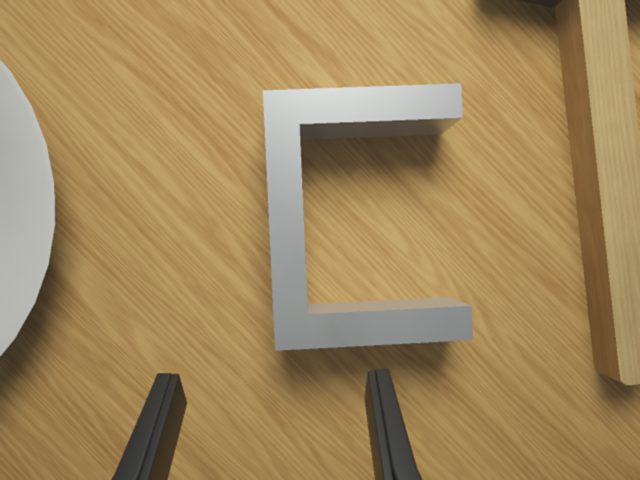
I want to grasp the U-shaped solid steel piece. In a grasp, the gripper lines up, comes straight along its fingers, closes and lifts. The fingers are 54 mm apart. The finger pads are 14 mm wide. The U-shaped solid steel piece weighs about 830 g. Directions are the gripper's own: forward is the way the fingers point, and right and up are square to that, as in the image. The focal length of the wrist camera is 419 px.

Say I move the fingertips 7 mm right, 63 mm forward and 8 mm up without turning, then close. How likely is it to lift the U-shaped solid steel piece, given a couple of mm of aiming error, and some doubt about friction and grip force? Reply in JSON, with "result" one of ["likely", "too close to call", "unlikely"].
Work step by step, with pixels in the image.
Open fingertips: (233, 242) and (364, 241)
Their height above the table: 35 mm
Way in: clear.
Between the pads: nothing. They close 2 mm short of it.
Answer: {"result": "unlikely"}
